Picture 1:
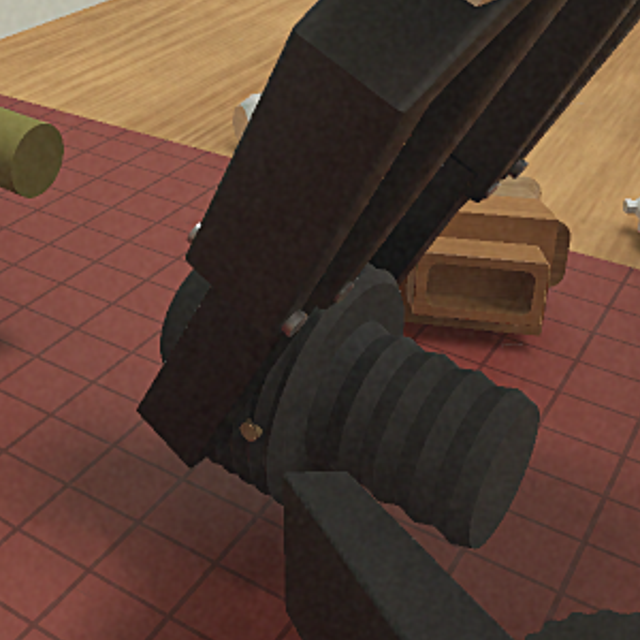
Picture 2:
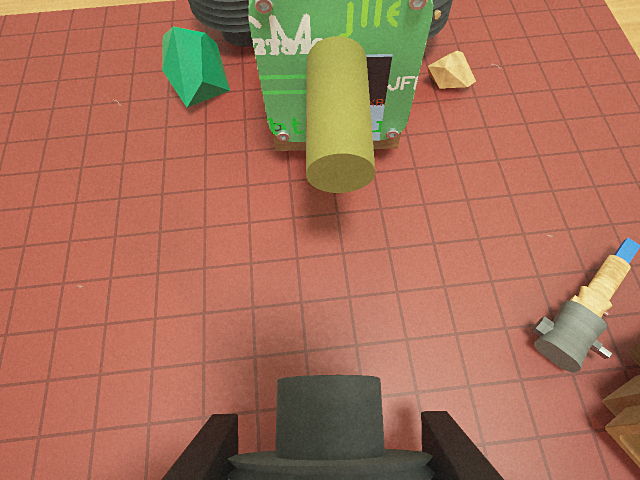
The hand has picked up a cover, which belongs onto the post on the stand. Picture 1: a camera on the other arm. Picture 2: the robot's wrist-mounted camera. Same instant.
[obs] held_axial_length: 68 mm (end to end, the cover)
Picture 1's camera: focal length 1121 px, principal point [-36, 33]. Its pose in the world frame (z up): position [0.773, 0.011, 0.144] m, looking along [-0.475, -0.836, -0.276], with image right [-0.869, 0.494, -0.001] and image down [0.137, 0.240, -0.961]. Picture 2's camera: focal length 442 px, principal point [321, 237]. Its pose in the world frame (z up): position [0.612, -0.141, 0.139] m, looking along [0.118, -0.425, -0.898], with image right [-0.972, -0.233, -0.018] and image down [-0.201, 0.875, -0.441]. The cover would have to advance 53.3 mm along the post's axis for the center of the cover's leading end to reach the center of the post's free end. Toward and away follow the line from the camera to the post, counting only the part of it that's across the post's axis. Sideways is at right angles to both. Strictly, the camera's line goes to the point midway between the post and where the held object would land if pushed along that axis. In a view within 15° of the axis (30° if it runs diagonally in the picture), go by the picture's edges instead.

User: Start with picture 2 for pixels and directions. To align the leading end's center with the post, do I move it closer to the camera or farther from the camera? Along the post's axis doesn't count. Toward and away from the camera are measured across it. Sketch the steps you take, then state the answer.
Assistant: Picture 2: leading end at [328, 379], post at [340, 174]
Picture 1: leading end at [197, 313], post at [38, 160]
Let g be the gap along the axis, d the offset away from picture 2's camera, and s the offset to the right in picture 2
s ≈ -4.8 mm
In picture 2 it looks 55.1 mm out along the axis: 0.83 g + 0.56 d + 0.01 s = 55.1
In picture 1 it looks 19.5 mm across the axis (down is positive): 0.86 d - 0.5 s = 19.5
Solving: g = 53.0 mm, d = 19.9 mm
=> closer

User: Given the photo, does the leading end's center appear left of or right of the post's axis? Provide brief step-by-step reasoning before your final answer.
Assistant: Leading end at [328, 379], post at [340, 174]
Gap along the axis ≈ 53.3 mm
Pushed straight on, it lands at [325, 209]
Its miss has a component of 15.7 px left
Scale that way ≈ 3.27 px/mm
Offset = 15.7 / 3.27 = 4.8 mm
=> left

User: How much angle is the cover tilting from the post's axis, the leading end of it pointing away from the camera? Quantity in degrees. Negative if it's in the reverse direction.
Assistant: -4

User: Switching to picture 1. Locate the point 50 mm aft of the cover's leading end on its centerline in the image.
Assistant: [410, 426]

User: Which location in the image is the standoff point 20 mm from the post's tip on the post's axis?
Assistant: [98, 183]

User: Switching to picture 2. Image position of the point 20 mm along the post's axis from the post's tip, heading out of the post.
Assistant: [342, 237]

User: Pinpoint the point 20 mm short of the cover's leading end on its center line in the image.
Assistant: [330, 460]

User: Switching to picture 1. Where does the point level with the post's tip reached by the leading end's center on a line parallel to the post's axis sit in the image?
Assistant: [25, 236]

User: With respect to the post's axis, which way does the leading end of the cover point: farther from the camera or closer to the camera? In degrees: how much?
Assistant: closer, 2°

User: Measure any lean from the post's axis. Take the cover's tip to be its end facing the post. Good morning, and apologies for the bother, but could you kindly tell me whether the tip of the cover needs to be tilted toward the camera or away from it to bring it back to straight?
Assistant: Away

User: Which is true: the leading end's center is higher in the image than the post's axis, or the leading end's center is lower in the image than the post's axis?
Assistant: lower

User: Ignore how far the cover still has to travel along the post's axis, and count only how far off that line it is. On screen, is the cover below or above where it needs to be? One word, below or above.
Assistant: below
